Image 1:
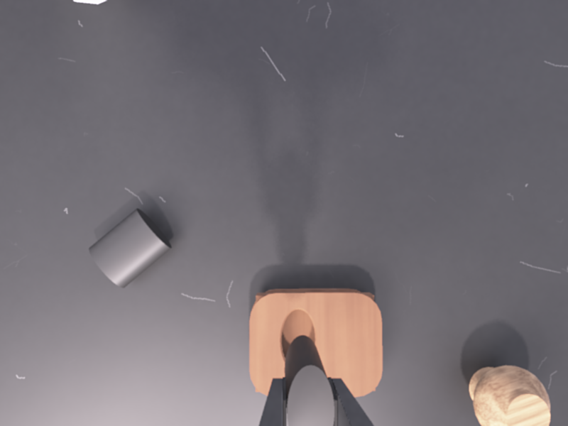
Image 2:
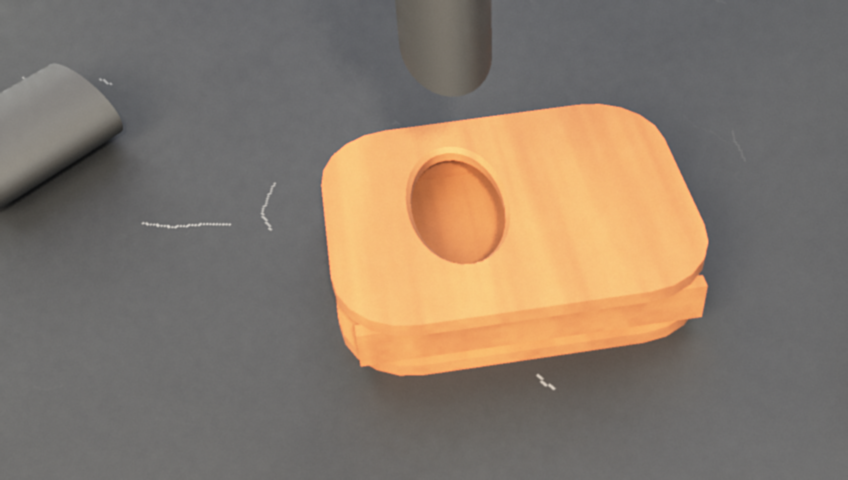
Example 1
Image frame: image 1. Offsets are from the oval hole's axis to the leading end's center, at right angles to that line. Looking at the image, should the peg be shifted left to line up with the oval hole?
No
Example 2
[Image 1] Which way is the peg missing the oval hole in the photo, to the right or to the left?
It's missing it to the left.
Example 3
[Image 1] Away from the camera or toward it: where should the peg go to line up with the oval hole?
Toward it
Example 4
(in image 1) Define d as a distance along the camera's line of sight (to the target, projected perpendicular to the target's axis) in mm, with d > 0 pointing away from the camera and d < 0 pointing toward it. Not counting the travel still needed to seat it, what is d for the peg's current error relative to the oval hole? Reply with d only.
0.8
